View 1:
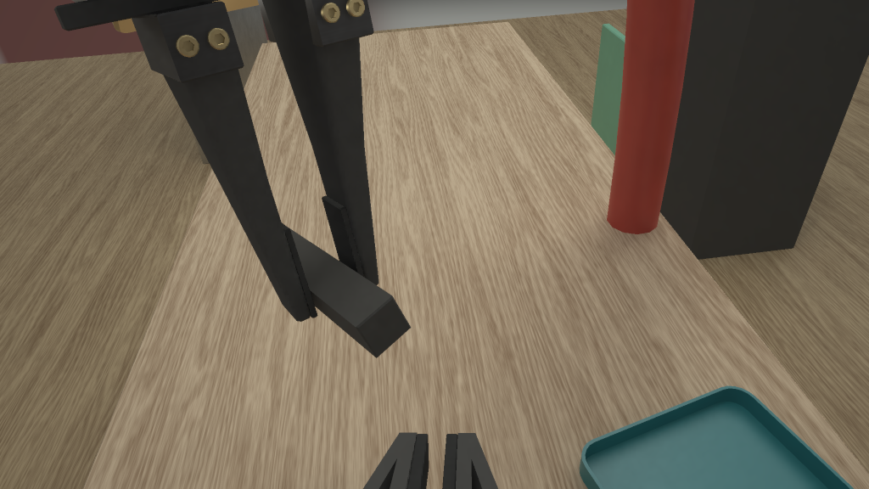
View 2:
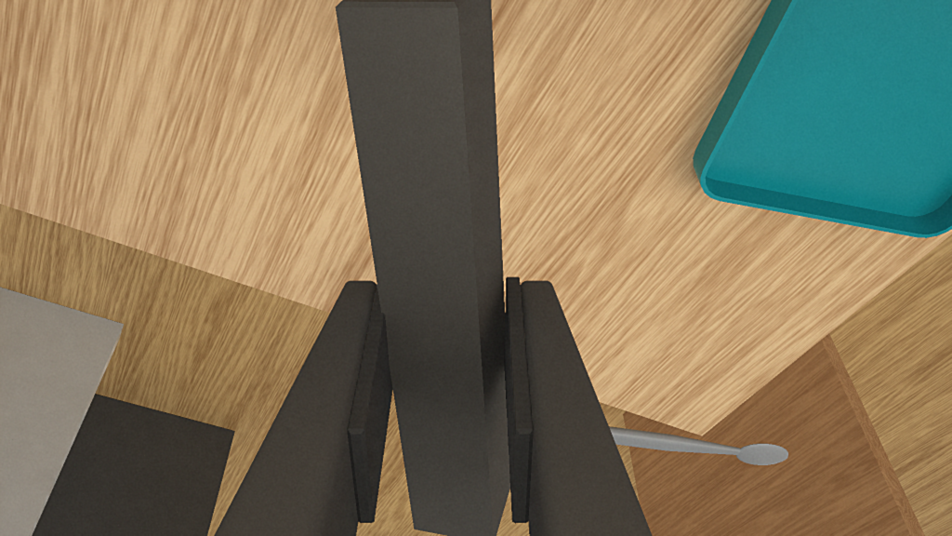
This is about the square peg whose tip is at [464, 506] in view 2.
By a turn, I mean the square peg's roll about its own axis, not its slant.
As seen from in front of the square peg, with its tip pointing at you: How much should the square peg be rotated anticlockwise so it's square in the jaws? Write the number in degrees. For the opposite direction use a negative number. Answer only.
-15
